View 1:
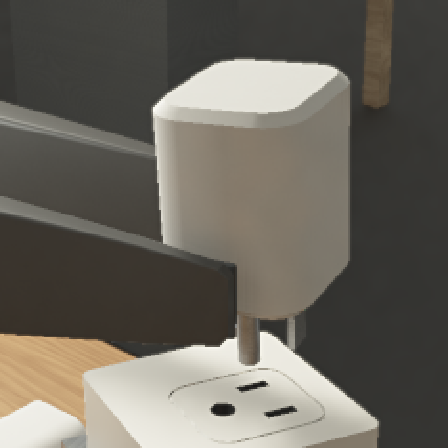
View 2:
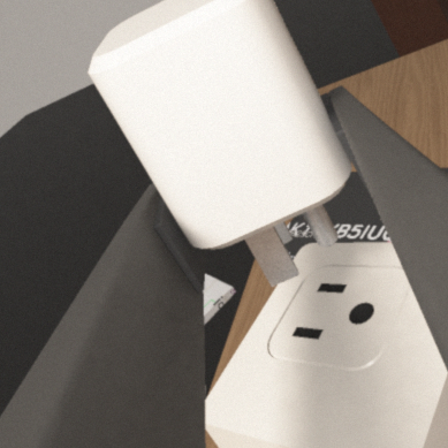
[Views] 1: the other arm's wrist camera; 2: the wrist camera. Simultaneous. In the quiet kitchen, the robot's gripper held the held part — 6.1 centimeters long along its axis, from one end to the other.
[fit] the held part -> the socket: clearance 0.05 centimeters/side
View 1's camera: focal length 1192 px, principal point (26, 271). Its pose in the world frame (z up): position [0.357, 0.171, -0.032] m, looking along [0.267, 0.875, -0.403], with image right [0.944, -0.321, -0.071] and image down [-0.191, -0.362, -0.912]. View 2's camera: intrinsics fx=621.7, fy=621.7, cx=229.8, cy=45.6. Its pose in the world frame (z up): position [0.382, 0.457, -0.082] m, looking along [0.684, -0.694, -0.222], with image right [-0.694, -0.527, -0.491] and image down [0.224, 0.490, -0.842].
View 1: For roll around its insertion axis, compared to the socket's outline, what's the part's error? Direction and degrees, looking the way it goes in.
Counterclockwise 37°
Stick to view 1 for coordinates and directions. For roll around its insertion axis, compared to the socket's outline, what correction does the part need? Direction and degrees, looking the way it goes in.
Clockwise 37°
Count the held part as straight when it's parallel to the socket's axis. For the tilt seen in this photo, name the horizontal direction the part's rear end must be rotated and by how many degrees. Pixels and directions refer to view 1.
Right, 2°
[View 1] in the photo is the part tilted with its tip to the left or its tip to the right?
right
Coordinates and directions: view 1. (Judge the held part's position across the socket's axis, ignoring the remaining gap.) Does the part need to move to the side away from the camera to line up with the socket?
Yes
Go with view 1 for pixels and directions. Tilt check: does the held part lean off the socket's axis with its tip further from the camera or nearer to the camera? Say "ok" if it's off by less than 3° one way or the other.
ok
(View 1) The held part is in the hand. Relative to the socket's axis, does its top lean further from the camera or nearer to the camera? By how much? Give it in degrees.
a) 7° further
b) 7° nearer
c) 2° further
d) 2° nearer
d
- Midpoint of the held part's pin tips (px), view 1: (260, 349)
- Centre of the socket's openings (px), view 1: (246, 403)
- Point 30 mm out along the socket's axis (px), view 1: (246, 283)
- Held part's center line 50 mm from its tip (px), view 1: (253, 134)
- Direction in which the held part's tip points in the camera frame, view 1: [0.11, 0.90, 0.43]
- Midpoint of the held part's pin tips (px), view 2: (304, 251)
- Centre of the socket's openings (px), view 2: (338, 311)
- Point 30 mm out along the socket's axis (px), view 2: (272, 202)
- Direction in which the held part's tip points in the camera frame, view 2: [0.45, 0.86, 0.25]
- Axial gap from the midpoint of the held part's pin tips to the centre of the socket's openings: 14.5 mm
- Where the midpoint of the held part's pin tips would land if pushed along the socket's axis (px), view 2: (334, 302)
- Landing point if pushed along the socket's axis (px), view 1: (260, 406)
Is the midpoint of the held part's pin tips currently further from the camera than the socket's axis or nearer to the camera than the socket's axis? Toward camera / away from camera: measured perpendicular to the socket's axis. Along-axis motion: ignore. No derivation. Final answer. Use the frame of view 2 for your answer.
Further
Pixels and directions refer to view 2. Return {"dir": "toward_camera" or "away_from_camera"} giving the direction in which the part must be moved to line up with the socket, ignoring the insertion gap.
{"dir": "toward_camera"}
